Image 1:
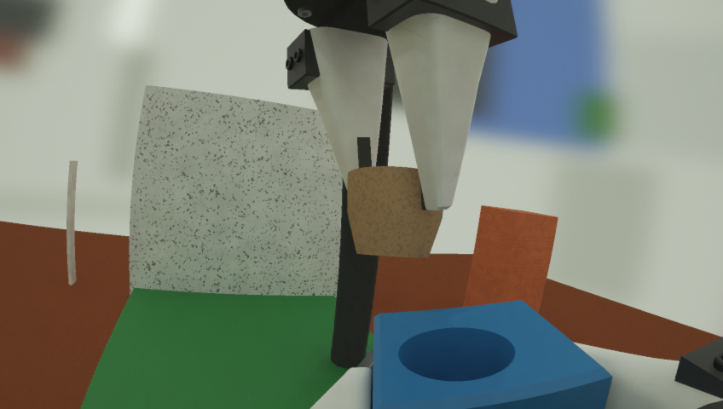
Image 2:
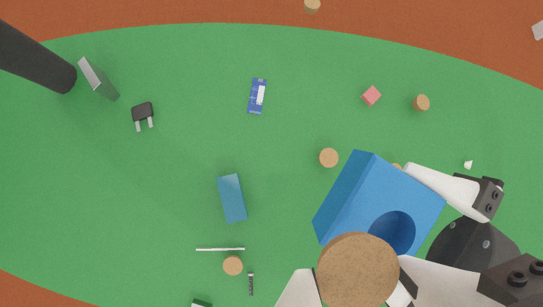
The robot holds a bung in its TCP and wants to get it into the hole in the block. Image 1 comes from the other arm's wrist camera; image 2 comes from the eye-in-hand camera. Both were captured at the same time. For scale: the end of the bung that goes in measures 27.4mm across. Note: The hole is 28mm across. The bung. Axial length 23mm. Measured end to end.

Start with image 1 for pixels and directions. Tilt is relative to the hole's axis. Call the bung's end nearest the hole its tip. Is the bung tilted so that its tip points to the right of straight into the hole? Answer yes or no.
no
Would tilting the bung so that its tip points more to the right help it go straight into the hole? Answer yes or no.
yes
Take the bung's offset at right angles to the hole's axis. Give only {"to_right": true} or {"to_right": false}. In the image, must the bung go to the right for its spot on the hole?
{"to_right": true}
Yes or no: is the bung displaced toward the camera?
No
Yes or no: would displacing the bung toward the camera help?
Yes
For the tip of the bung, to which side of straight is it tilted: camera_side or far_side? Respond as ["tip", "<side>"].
["tip", "camera_side"]
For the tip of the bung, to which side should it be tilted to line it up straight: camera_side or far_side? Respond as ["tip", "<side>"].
["tip", "far_side"]
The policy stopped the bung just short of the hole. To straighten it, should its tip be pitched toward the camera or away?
Its tip should be pitched away from the camera.
